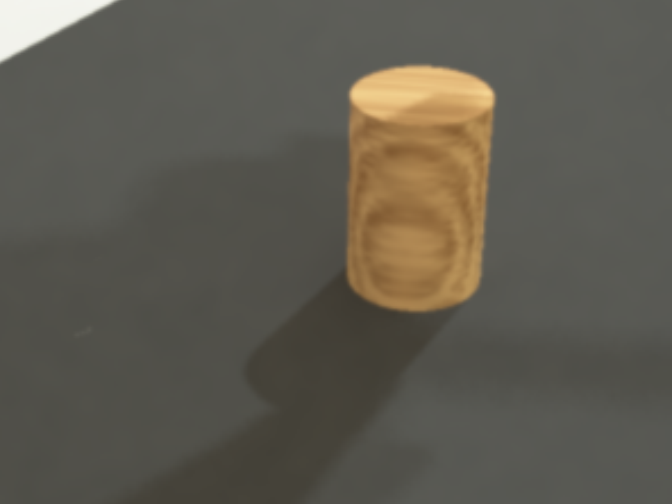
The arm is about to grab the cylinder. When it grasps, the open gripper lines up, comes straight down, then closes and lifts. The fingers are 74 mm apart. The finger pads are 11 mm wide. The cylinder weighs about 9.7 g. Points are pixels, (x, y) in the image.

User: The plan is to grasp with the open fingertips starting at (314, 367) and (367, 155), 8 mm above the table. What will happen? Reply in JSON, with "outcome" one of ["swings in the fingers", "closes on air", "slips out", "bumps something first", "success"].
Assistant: {"outcome": "slips out"}
